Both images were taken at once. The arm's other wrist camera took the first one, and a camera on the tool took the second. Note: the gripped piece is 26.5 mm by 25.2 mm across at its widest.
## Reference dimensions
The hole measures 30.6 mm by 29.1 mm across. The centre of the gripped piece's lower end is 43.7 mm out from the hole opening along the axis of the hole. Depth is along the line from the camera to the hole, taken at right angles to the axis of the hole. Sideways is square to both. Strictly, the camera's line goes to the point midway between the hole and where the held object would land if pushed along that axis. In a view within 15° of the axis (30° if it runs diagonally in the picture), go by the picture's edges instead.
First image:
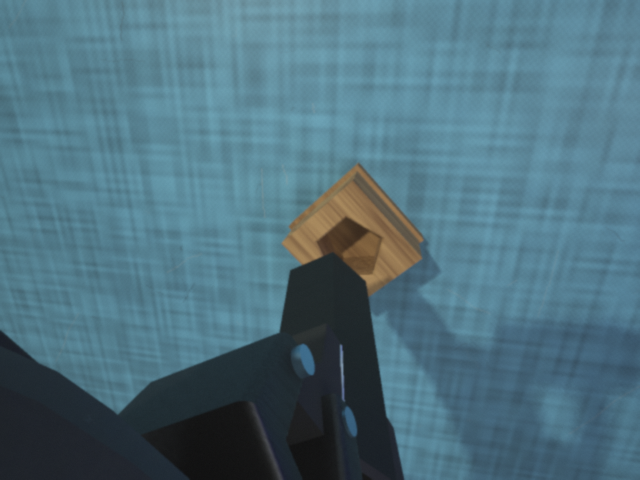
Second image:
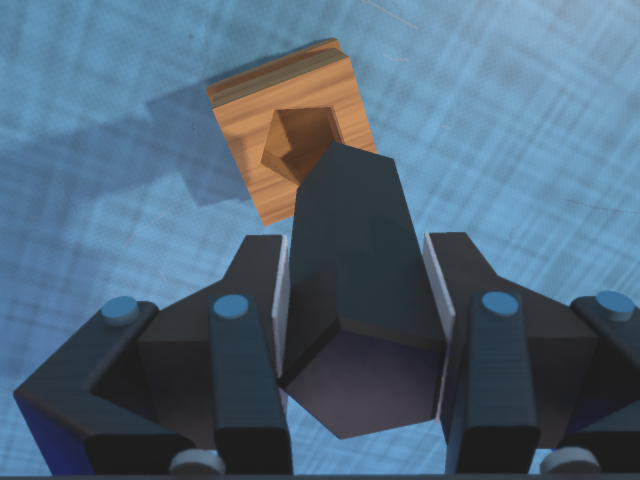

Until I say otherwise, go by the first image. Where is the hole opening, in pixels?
(349, 250)
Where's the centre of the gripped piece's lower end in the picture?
(326, 284)
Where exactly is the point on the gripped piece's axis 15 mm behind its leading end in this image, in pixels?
(325, 311)
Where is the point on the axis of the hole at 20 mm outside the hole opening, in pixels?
(345, 268)
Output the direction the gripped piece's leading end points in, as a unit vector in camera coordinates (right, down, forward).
[0.02, -0.47, 0.88]
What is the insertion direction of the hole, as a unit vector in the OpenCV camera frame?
[0.17, -0.34, 0.92]
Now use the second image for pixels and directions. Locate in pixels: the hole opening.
(304, 147)
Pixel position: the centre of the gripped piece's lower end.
(349, 186)
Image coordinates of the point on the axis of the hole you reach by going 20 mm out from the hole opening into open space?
(313, 166)
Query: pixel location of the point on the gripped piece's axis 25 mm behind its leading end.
(353, 235)
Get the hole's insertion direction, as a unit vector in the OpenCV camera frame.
[-0.17, -0.45, 0.88]
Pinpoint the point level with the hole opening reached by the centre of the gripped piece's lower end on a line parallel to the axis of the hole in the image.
(321, 140)
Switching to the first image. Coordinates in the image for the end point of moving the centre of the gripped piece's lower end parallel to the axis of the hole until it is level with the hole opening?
(340, 240)
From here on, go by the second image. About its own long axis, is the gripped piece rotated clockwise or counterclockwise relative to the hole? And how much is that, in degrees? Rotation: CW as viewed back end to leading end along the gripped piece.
17° clockwise
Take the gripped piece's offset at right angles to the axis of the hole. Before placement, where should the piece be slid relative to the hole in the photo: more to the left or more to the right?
It should be slid more to the left.
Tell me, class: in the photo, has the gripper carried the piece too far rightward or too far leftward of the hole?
It has carried it too far rightward.
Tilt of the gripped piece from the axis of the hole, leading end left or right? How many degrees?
11° right
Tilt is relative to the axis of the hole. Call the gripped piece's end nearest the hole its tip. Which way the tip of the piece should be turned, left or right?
It should be turned to the left.
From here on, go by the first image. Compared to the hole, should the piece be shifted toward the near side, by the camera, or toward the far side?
Toward the far side, 3.4 mm.
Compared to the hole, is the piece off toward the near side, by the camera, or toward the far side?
Toward the near side, 3.4 mm.
